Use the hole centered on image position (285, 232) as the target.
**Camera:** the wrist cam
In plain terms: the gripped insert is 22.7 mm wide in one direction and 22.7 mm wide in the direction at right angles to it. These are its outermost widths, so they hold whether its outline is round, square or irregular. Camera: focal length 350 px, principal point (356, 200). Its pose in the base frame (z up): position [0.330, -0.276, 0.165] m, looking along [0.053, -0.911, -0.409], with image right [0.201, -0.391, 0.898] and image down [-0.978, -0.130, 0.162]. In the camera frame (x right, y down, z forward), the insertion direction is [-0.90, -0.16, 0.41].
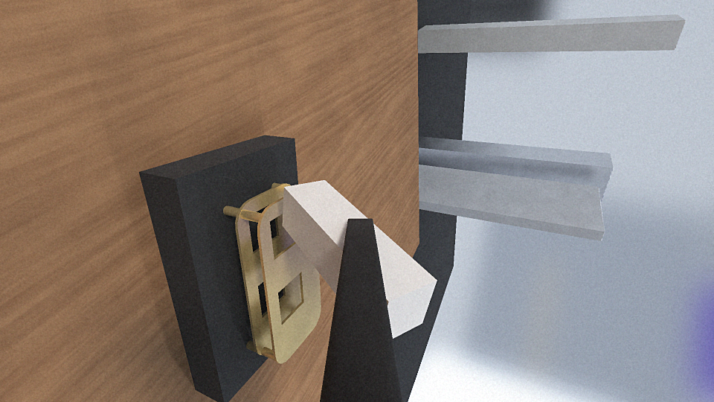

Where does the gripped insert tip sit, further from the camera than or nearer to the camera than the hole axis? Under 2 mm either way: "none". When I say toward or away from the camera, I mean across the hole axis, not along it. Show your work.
Leading end at (303, 202), hole at (285, 232)
Gap along the axis ≈ 14.2 mm
Pushed straight in, it lands at (281, 198)
Its miss has a component of 11.7 px nearer to the camera
Scale that way ≈ 1.08 px/mm
Offset = 11.7 / 1.08 = 10.8 mm
Answer: nearer
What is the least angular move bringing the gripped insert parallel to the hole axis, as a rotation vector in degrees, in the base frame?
[20, 24, 0]
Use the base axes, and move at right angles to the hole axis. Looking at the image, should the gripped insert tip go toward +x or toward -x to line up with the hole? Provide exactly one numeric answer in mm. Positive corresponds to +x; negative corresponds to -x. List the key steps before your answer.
Move toward the bottom of the picture ≈ 17.4 mm, along [-1.00, 0.04, 0.00]
Move further from the camera ≈ 10.9 mm, along [-0.04, -1.00, 0.00]
x: 17.4 × -1.0 + 10.9 × -0.04 = -17.8 mm
Answer: -17.8
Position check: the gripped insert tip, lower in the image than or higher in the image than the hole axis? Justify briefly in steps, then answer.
Leading end at (303, 202), hole at (285, 232)
Gap along the axis ≈ 14.2 mm
Pushed straight in, it lands at (281, 198)
Its miss has a component of 32.0 px toward the top of the picture
Scale that way ≈ 1.84 px/mm
Offset = 32.0 / 1.84 = 17.4 mm
Answer: higher
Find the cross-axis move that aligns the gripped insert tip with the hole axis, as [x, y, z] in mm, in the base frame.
[-17.7, -10.2, 0.0]
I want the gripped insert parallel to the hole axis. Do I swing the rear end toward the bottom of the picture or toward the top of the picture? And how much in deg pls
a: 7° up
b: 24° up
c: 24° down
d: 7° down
b
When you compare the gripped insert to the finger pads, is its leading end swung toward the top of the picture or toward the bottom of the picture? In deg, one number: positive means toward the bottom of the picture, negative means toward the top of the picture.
-11
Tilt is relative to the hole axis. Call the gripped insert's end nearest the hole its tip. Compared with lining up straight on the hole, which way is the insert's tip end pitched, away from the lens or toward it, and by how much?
Away from the lens, 21°
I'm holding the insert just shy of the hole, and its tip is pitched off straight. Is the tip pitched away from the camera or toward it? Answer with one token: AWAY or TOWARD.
AWAY
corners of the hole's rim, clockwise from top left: (269, 221), (295, 205), (298, 241), (274, 260)
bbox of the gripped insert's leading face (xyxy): [282, 179, 324, 225]
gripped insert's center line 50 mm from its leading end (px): (357, 260)
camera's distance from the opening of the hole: 20.0 cm
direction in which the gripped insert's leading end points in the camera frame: [-0.56, -0.48, 0.68]
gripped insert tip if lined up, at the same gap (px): (306, 237)
